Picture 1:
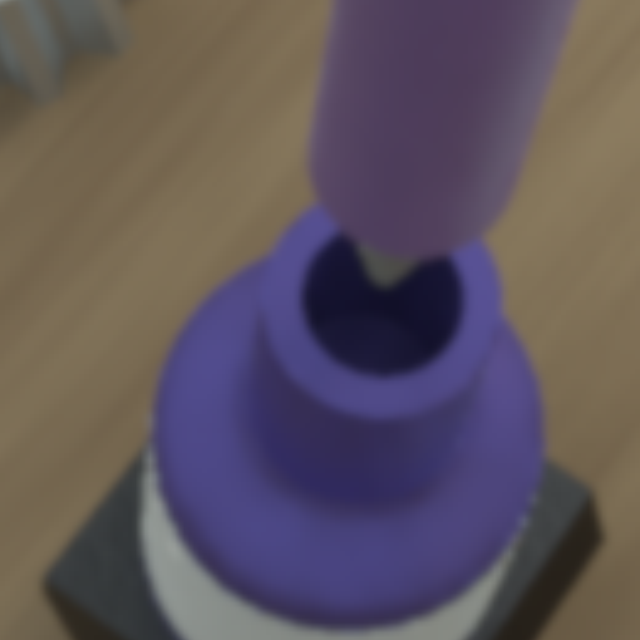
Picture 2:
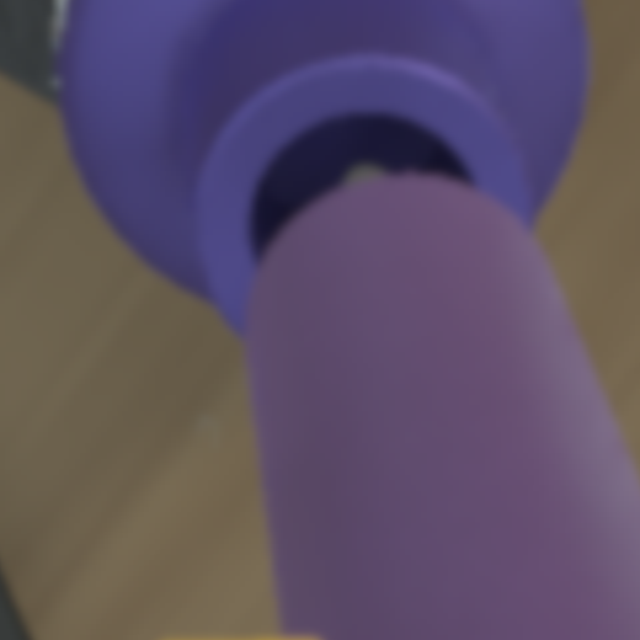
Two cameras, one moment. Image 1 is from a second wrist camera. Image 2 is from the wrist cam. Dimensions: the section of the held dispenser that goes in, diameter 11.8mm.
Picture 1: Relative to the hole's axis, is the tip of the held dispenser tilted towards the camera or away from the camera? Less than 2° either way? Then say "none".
none
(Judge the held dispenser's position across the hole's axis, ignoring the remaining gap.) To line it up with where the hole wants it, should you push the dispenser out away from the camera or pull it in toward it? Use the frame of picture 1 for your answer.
Pull in
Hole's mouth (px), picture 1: (383, 297)
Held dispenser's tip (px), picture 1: (384, 270)
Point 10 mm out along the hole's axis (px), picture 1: (394, 253)
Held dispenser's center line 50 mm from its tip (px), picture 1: (452, 3)
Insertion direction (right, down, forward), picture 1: [-0.13, 0.48, 0.87]
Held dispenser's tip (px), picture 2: (365, 187)
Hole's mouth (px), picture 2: (365, 224)
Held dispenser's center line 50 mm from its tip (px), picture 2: (460, 540)
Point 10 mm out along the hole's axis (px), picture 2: (380, 281)
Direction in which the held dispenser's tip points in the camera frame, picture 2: [-0.14, -0.19, 0.97]
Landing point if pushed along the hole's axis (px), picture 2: (365, 186)
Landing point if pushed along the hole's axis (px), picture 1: (384, 271)
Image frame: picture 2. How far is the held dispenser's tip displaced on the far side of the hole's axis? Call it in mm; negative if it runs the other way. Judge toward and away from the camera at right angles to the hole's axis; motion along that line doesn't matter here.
-2.1
